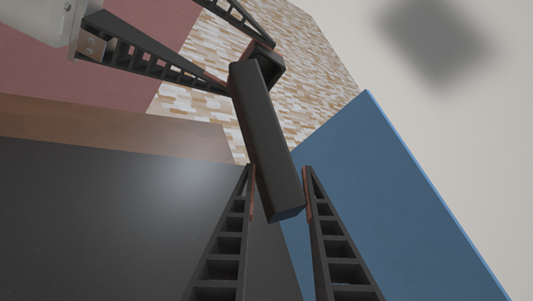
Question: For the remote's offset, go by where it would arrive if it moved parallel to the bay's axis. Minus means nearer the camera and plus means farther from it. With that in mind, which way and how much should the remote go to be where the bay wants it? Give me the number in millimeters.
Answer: +8.6 mm
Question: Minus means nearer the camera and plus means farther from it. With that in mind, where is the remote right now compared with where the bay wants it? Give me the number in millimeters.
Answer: -8.6 mm
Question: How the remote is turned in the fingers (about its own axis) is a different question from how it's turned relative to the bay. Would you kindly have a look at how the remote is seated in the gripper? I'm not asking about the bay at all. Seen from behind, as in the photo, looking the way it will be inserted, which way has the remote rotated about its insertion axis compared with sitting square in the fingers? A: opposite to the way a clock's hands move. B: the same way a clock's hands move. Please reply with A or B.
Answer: B
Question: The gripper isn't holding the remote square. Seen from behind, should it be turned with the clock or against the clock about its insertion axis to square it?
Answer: It should be turned against the clock.
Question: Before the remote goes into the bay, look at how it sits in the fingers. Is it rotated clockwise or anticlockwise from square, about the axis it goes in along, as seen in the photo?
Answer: It's rotated clockwise from square.
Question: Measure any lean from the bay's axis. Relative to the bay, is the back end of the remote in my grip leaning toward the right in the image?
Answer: Yes
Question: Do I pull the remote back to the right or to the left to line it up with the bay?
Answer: right
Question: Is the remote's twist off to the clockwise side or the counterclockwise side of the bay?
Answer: counterclockwise
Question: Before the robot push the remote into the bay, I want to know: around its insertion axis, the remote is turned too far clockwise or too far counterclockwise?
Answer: Too far counterclockwise
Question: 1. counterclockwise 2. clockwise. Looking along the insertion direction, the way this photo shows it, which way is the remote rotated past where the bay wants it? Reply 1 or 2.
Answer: 1
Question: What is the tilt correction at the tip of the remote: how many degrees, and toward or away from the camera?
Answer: 26° away from the camera
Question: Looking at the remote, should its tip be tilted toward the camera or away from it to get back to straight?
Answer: away
